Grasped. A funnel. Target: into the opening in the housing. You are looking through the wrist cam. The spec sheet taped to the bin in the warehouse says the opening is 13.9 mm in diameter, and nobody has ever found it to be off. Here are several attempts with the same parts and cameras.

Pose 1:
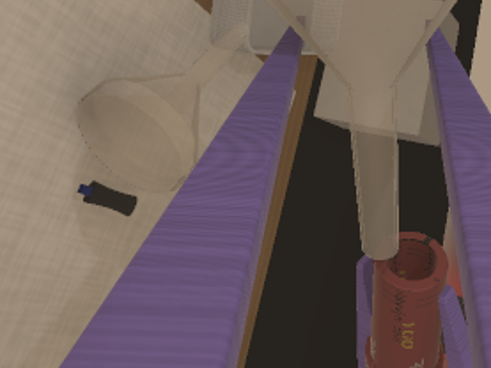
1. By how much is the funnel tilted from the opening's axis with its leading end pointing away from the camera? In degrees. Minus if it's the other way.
-5

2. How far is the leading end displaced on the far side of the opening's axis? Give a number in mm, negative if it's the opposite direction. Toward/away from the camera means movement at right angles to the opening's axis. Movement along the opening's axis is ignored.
2

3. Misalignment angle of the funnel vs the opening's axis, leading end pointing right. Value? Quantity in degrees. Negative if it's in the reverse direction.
5
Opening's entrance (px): x=411, y=258
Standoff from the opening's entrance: 1 mm

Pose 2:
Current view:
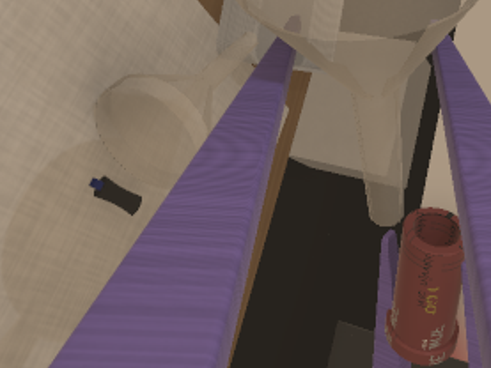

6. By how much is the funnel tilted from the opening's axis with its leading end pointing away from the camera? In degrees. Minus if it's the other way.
13

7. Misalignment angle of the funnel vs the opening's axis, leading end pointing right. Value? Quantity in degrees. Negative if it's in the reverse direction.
7
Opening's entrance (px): x=436, y=229
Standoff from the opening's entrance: 4 mm

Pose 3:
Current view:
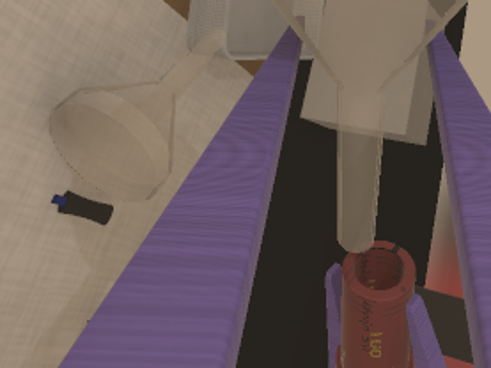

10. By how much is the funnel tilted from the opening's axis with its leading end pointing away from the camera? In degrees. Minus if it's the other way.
-3

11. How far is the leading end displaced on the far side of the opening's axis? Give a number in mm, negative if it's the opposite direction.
7

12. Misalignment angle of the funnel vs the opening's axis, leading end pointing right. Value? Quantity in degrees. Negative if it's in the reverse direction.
-1
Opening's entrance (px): x=378, y=268
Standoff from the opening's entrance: 3 mm

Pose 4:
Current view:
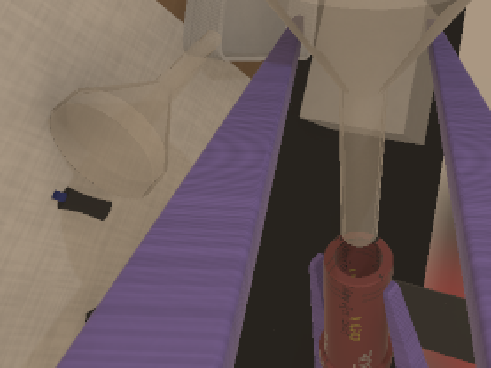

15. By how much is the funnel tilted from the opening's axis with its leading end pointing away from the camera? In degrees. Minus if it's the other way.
0

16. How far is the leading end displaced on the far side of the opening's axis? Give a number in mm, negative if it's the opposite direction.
0

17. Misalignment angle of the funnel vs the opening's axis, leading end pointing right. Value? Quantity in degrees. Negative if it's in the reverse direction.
0
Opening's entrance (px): x=358, y=257
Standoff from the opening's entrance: 9 mm

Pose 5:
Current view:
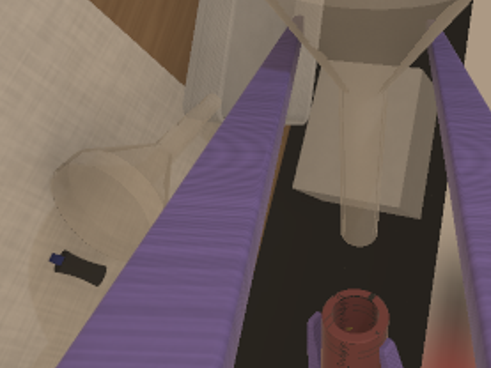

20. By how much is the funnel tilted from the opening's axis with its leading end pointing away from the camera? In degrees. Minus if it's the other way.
6

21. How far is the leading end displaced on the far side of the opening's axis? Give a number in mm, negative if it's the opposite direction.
0

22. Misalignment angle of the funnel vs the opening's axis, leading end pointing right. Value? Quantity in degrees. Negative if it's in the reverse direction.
0
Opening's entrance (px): x=355, y=313
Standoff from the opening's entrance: 29 mm

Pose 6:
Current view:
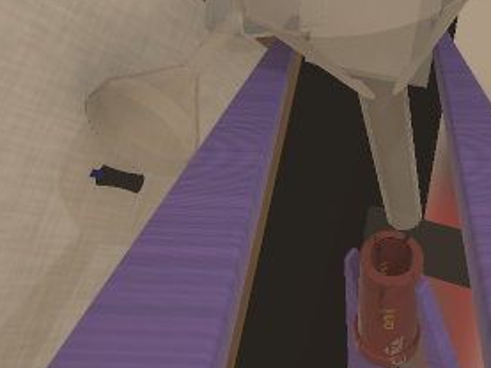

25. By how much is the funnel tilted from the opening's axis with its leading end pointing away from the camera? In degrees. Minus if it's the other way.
1

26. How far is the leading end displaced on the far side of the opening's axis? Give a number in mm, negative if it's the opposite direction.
-3

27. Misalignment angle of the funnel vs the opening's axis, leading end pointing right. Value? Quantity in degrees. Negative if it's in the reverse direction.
10
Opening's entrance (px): x=391, y=256
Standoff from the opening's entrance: 22 mm

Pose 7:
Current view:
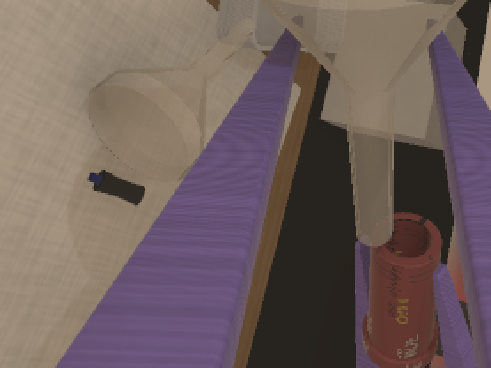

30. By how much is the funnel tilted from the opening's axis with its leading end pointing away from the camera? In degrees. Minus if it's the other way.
1

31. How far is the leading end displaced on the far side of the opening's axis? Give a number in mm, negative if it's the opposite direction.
1

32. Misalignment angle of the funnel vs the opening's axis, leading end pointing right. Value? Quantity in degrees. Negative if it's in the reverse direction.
3
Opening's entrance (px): x=406, y=237
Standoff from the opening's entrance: 0 mm

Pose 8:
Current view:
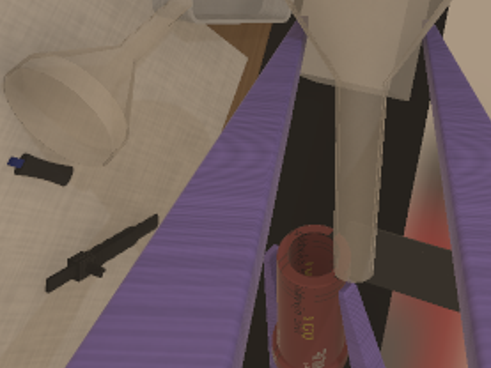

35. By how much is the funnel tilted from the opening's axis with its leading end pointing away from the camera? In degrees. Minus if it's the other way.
-20

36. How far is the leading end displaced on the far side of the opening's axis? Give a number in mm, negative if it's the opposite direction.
-8
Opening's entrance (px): x=314, y=253
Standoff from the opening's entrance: 4 mm
